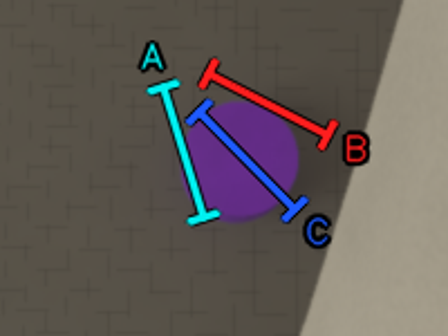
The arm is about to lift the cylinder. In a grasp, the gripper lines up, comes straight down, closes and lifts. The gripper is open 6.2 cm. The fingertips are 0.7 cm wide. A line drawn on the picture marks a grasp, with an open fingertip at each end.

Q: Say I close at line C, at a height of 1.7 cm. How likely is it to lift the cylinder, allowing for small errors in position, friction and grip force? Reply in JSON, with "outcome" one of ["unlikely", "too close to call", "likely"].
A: {"outcome": "likely"}
